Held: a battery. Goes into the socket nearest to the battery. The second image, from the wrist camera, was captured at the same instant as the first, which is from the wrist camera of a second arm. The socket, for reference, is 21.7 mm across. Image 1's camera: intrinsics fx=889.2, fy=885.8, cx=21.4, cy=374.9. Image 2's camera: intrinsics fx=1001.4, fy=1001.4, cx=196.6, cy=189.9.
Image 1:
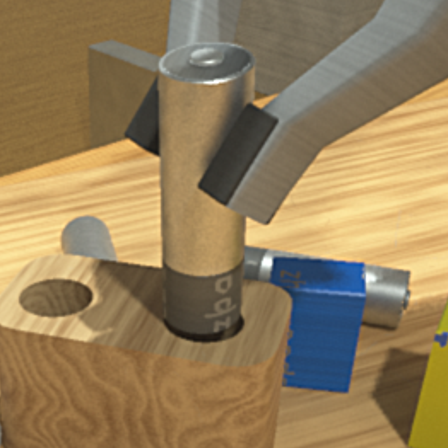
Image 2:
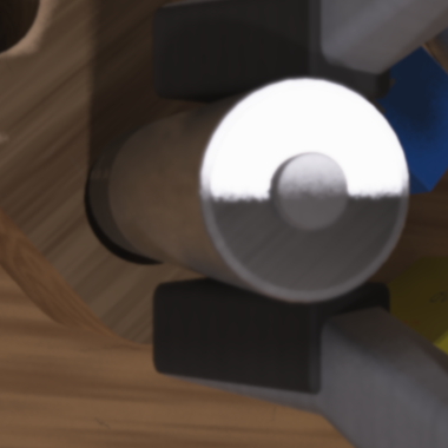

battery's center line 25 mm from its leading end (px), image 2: [191, 190]
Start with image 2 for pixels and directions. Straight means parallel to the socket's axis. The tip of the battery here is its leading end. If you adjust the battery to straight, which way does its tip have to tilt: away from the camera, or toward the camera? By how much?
Toward the camera, 6 degrees
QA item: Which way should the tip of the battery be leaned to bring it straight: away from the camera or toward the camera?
The tip should be leaned 6° toward the camera.
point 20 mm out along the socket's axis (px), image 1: [207, 256]
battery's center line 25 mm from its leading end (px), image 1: [203, 232]
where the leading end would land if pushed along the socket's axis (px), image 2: [148, 191]
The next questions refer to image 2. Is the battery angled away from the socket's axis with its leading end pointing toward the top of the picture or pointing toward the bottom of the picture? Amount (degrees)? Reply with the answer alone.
3 deg up
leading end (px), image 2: [153, 190]
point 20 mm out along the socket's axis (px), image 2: [189, 189]
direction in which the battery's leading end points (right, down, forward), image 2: [-0.25, 0.00, 0.97]
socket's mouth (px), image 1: [203, 320]
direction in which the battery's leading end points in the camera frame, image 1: [0.12, 0.74, 0.67]
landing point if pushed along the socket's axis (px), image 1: [200, 318]
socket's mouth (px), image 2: [148, 198]
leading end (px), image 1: [201, 310]
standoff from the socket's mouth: 2.8 mm
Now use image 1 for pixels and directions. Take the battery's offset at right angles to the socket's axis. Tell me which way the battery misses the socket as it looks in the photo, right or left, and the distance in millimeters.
Left, 0.8 millimeters
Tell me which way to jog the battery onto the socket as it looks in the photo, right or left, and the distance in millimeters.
Right, 0.8 millimeters
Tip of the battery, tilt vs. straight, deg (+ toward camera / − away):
-7°
